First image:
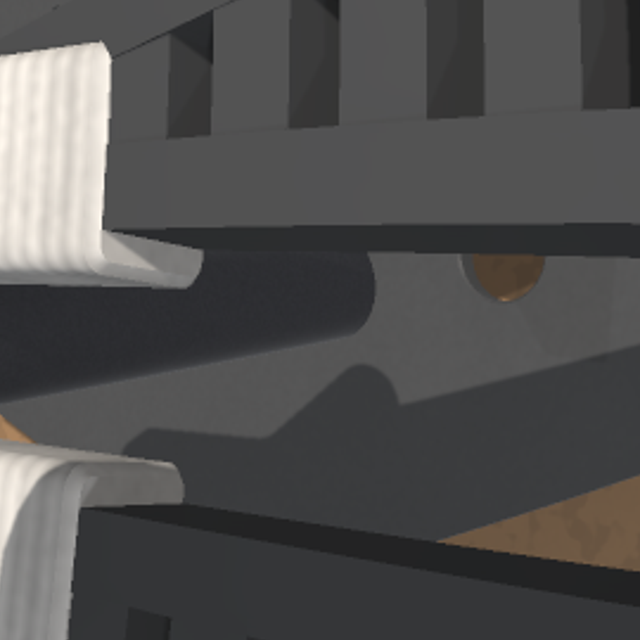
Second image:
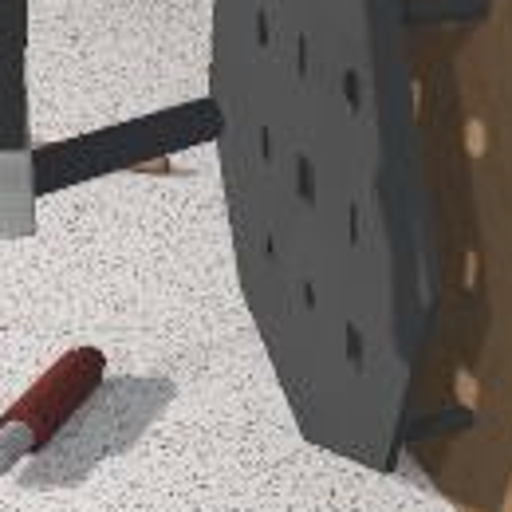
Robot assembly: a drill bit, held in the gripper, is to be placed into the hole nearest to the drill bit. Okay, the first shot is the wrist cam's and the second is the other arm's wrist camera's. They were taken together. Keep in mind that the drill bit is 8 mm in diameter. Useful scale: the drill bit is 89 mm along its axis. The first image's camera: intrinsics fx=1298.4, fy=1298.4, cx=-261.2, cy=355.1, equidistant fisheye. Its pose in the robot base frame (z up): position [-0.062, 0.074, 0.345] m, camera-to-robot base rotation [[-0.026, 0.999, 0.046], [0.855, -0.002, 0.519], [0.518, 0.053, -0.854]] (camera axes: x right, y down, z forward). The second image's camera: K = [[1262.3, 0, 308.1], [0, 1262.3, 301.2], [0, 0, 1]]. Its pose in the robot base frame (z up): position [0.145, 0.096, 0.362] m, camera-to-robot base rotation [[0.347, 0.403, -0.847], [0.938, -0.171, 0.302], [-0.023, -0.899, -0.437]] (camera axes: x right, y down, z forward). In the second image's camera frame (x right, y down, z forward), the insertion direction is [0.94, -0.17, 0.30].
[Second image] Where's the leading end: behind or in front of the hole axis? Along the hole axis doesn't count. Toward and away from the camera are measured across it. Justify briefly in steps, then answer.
The second image: leading end at (216, 116), hole at (352, 92)
The first image: leading end at (339, 281), hole at (501, 252)
Let g be the gap along the axis, d the offset away from the second image's camera, and s the offset downward in the second image
s ≈ 1.1 mm
In the second image it looks 24.5 mm out along the axis: 0.93 g + 0.36 d = 24.5
In the first image it looks 3.6 mm across the axis (down is positive): -0.91 d + 0.42 s = 3.6
Solving: g = 27.7 mm, d = -3.4 mm
Final answer: In front
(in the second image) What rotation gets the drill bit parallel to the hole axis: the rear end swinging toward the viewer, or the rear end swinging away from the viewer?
Away
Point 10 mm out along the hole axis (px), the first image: (450, 245)
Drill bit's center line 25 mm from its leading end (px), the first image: (70, 323)
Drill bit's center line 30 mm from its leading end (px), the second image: (58, 166)
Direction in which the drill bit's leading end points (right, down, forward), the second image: [0.87, -0.34, 0.36]
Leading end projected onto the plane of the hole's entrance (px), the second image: (359, 97)
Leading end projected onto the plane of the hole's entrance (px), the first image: (500, 294)
